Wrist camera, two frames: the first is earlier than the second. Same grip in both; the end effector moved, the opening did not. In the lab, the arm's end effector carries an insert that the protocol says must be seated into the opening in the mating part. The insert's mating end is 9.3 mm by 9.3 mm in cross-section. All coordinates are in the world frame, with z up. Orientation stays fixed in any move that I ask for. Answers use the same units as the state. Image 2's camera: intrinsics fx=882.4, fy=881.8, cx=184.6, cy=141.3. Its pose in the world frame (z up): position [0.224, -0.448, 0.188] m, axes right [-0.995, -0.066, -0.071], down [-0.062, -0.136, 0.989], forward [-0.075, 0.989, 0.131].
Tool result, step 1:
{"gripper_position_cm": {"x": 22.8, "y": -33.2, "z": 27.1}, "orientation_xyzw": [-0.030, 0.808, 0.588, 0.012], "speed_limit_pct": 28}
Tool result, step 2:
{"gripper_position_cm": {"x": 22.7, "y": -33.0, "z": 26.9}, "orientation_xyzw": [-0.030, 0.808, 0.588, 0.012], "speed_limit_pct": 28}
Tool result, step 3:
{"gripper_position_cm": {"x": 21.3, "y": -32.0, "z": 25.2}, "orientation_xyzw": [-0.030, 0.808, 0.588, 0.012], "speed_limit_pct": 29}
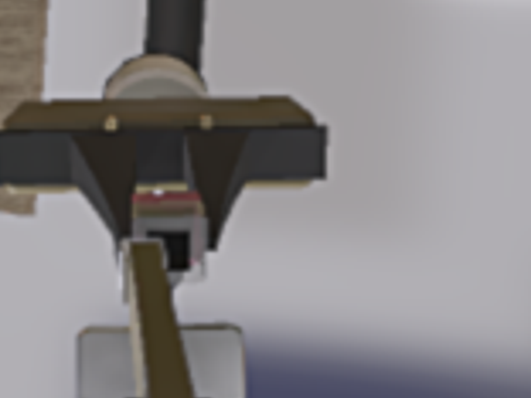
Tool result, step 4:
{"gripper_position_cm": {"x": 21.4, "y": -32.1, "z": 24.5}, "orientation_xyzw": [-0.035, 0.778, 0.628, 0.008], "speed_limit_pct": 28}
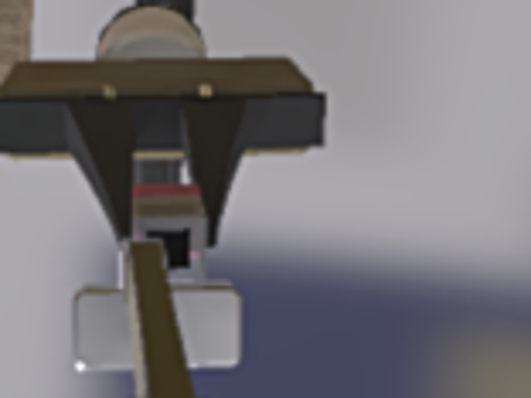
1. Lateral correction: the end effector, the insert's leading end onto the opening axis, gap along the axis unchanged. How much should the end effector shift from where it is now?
{"x": -0.6, "y": 0.0, "z": -0.1}

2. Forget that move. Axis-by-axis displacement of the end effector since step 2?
{"x": -1.3, "y": 0.9, "z": -2.4}
